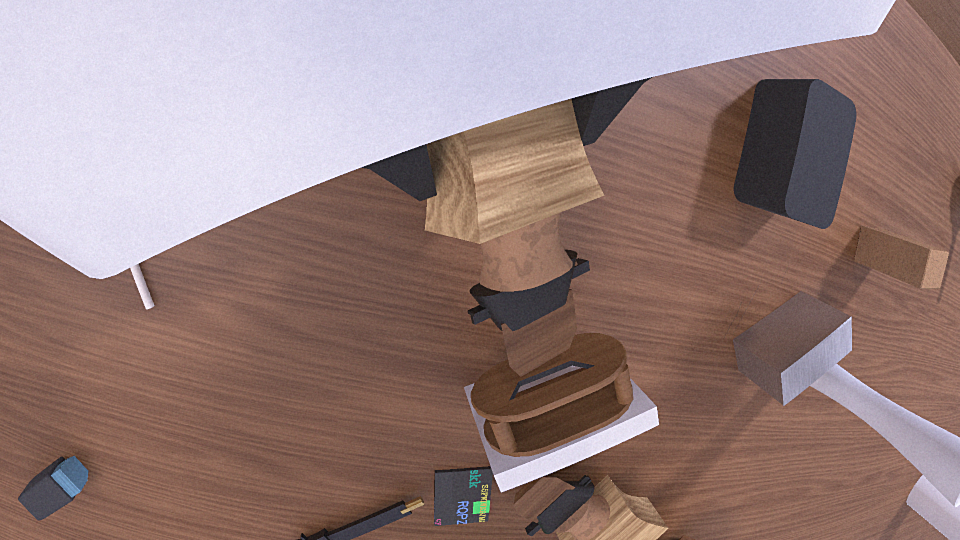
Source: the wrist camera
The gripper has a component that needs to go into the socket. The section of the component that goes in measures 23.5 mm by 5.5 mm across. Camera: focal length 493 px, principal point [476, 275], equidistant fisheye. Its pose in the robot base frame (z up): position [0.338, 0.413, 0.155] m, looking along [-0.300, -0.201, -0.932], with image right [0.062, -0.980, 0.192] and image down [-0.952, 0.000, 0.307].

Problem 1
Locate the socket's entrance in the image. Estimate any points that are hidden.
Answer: [548, 377]
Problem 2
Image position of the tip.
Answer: [541, 359]
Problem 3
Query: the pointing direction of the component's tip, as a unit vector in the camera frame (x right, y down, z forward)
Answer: [0.20, 0.92, 0.35]
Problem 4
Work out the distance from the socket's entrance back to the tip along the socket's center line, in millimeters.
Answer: 11.4 mm
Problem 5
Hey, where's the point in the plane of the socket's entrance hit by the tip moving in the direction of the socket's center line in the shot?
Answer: [550, 392]
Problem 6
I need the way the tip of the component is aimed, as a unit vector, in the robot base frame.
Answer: [-0.96, -0.26, 0.00]
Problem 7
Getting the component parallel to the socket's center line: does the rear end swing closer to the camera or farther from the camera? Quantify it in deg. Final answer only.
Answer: closer, 1 degree
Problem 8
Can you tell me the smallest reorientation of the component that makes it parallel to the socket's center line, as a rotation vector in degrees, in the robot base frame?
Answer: [0, 0, 6]
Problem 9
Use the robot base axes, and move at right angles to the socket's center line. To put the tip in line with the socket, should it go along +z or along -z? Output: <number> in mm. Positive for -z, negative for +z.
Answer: 7.4
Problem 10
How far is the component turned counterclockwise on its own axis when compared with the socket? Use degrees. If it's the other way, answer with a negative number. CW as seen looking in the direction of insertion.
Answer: 23
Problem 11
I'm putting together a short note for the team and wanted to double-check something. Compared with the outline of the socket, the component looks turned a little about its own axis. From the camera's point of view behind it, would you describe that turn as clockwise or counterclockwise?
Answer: Counterclockwise
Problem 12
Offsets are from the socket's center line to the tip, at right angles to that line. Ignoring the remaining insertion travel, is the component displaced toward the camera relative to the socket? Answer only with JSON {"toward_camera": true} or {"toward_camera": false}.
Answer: {"toward_camera": true}
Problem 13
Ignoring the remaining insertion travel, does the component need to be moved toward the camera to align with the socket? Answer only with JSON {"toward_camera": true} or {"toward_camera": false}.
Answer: {"toward_camera": false}
